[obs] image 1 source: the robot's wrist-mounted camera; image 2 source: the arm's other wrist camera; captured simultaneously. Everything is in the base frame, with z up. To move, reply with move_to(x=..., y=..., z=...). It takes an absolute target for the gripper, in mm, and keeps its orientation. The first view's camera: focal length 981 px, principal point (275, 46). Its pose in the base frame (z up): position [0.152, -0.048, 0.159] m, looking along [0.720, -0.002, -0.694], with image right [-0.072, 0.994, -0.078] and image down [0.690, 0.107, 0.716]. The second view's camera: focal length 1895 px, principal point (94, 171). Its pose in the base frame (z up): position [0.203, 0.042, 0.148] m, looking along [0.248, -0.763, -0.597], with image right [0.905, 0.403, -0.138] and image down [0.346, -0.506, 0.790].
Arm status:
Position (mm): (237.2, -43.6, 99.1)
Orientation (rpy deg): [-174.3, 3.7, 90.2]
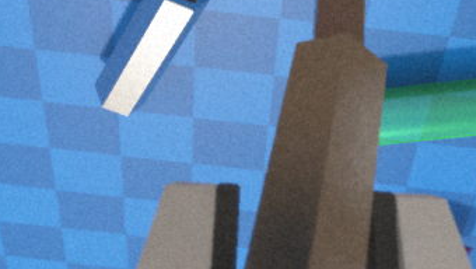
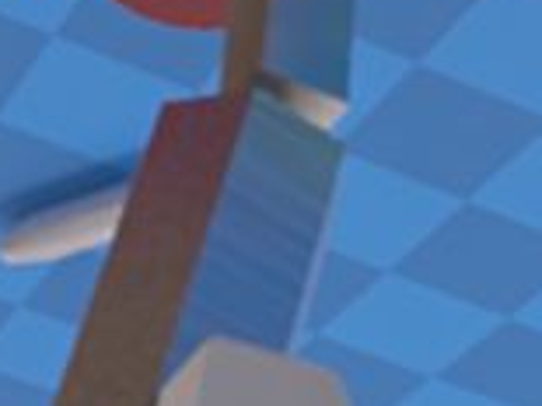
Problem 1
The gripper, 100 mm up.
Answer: move_to(x=237.2, y=-43.6, z=199.1)
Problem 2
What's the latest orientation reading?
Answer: [-174.3, 3.7, 90.2]
